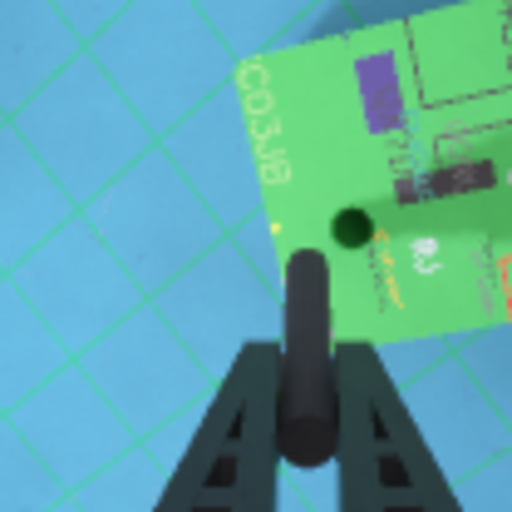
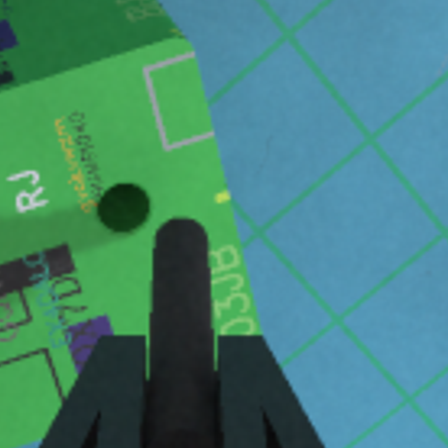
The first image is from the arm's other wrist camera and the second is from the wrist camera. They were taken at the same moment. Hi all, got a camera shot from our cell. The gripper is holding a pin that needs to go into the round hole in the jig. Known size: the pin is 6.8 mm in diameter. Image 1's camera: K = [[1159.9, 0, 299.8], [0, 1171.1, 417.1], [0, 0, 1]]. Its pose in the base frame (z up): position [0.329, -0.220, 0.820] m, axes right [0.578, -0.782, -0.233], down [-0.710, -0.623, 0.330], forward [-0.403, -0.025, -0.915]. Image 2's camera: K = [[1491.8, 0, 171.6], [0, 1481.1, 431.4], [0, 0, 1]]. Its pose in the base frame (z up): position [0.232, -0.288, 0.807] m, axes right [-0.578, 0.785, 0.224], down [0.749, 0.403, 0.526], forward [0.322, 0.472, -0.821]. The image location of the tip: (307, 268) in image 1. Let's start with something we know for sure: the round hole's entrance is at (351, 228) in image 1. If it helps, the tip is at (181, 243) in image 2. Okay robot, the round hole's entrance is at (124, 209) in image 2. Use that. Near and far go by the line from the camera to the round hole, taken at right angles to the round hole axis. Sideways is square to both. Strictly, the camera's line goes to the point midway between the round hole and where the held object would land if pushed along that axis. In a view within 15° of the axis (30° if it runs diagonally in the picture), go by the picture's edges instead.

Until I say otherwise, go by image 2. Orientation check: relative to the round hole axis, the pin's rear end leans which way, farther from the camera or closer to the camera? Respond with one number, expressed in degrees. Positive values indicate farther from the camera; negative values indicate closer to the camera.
-11
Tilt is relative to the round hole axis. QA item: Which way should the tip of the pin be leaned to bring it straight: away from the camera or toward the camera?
The tip should be leaned 11° toward the camera.
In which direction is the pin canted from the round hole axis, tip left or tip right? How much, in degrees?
9° right
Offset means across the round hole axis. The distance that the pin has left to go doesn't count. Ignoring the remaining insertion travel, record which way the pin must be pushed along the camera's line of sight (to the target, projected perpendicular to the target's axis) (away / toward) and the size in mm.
Away, 1.3 mm
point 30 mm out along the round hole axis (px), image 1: (312, 266)
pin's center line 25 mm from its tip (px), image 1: (307, 328)
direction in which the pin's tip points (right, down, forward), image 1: [0.01, -0.44, 0.90]
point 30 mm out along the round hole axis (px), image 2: (175, 312)
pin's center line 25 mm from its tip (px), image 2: (181, 318)
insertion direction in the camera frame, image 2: [-0.22, -0.53, 0.82]
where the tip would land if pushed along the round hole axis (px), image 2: (150, 186)
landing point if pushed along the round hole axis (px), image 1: (331, 245)
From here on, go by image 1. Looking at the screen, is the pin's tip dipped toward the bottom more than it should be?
No
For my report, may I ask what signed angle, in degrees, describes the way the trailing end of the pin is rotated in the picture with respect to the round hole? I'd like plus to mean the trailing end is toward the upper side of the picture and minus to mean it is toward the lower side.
-6°
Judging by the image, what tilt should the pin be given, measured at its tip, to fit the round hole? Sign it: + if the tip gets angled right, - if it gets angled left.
13°
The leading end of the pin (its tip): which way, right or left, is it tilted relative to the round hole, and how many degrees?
Left, 13°
